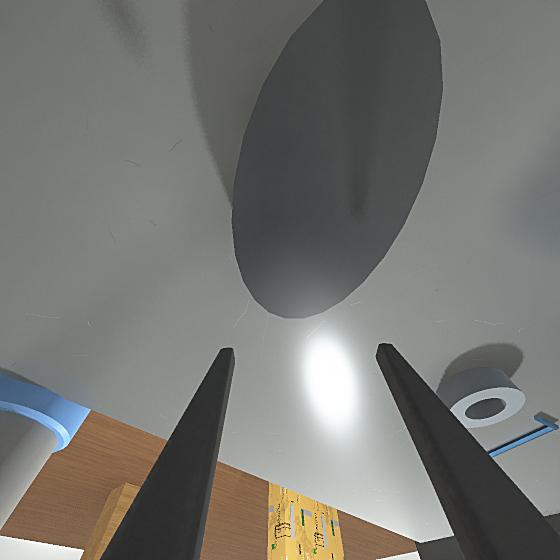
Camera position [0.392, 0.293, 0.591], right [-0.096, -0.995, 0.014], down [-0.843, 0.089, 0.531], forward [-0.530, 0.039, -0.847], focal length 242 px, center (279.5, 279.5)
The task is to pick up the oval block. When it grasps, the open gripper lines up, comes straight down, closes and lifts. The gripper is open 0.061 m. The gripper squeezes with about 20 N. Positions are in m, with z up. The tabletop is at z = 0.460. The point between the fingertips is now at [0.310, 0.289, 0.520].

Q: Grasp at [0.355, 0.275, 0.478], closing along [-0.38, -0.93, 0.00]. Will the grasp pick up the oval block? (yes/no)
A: no
